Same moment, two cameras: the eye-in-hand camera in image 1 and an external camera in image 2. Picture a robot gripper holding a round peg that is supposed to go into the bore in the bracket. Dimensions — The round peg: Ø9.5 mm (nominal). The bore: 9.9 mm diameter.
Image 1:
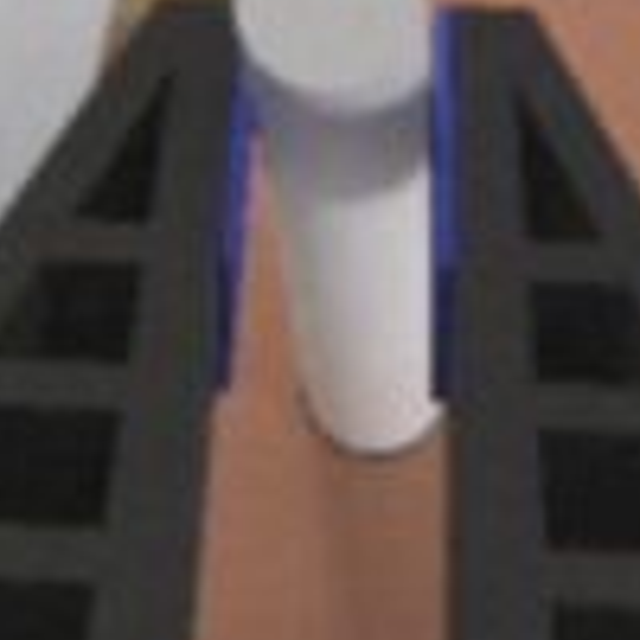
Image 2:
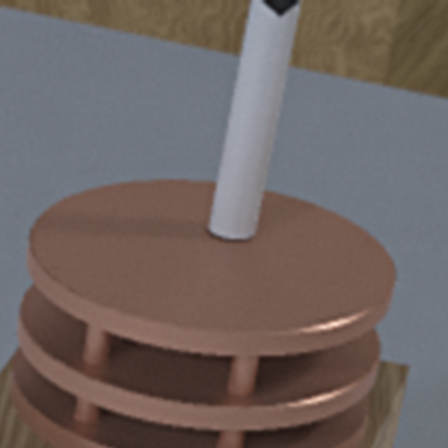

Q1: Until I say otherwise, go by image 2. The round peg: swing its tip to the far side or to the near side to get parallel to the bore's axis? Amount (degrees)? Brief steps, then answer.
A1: If it were straight, the round peg would be seen about 67° from end-on
It's seen about 70° from end-on
Its top leans 70 - 67 = 3° to the far side, so its tip points to the near side
Answer: far side, 3°
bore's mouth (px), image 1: x=373, y=385
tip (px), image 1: x=375, y=381
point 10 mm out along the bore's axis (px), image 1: x=376, y=348
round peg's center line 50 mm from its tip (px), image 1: x=346, y=141
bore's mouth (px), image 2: x=230, y=232
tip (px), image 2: x=231, y=230
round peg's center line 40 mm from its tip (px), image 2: x=267, y=44
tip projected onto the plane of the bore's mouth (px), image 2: x=231, y=232
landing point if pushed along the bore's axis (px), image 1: x=374, y=383
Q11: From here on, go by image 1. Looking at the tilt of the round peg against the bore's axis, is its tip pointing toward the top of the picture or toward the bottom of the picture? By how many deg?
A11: down, 1°
